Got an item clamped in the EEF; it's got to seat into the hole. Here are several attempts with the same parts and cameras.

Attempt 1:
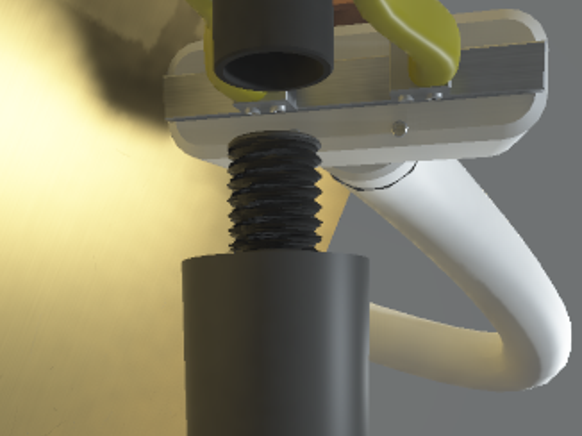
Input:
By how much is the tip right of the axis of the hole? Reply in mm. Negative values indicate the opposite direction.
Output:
0
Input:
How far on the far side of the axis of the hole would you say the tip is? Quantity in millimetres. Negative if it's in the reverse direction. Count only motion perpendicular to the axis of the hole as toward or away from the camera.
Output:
0
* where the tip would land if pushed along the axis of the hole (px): (273, 72)

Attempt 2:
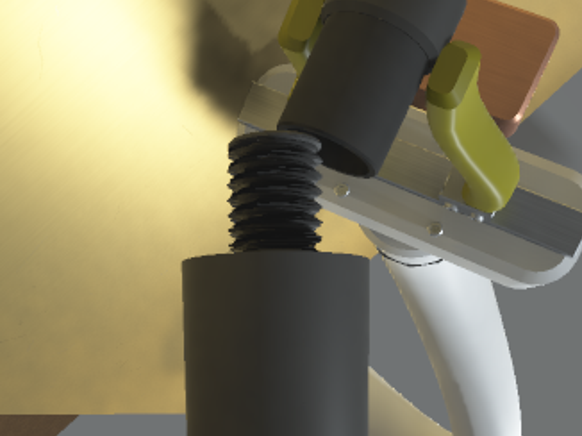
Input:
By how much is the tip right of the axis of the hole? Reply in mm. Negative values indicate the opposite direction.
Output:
-9
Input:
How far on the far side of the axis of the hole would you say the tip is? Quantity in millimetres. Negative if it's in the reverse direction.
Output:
-8
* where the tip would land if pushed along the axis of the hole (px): (285, 118)

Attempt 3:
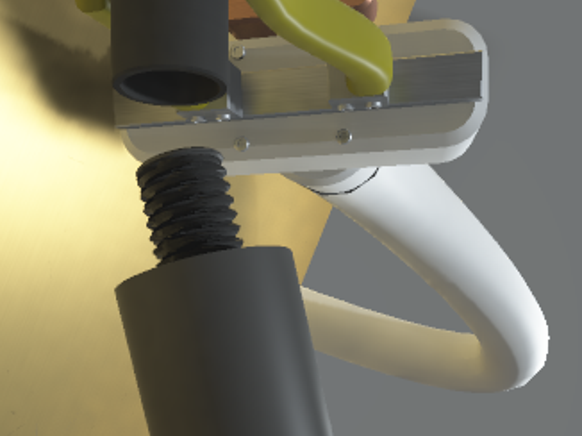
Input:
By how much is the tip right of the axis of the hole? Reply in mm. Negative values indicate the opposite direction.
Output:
1
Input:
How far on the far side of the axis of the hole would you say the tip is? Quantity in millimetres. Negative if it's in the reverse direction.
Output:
2
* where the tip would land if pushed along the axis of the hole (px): (178, 93)
